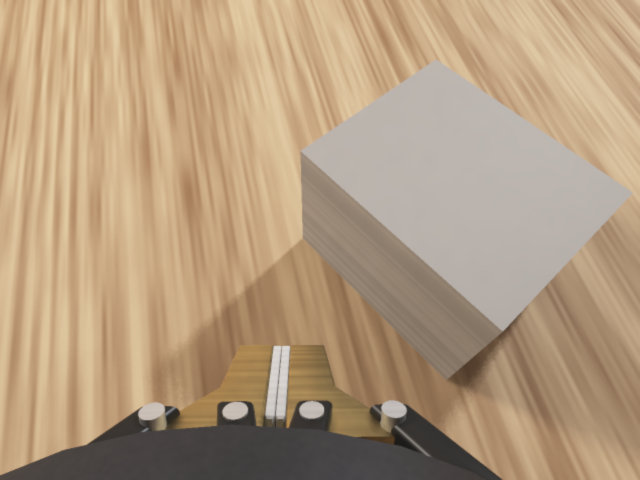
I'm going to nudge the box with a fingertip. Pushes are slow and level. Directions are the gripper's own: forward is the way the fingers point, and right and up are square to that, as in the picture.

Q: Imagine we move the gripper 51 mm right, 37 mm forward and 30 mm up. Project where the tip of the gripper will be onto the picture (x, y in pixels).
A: [460, 209]

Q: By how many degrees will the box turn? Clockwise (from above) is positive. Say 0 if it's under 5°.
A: -21
